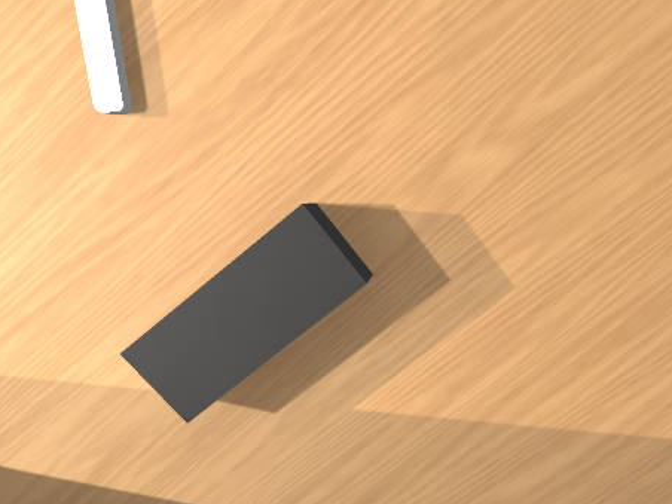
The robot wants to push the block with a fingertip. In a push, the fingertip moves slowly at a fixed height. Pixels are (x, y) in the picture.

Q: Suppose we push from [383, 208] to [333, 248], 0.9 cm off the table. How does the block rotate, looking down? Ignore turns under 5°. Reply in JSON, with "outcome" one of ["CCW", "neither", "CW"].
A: {"outcome": "neither"}
